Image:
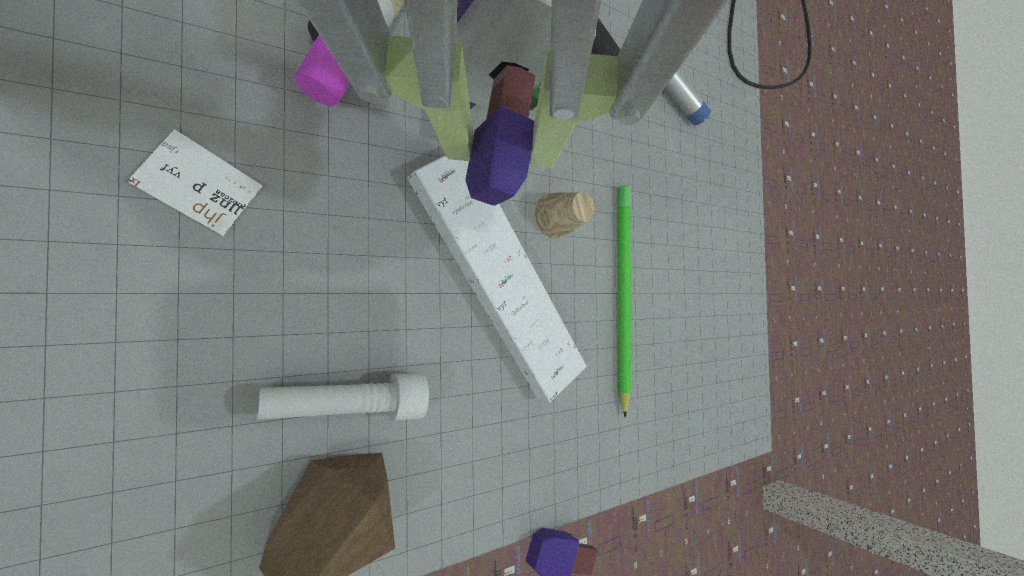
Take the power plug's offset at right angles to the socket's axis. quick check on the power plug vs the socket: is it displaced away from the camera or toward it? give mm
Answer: toward the camera, 7.8 mm

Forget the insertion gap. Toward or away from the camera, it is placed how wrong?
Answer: Too much toward the camera

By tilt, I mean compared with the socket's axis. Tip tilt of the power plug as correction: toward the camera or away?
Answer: As correction, the tip should be tilted 3° toward the camera.

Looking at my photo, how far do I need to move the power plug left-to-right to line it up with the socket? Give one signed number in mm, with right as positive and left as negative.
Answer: -2.0 mm

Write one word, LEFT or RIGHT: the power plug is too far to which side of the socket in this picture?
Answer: RIGHT

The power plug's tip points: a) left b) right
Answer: b
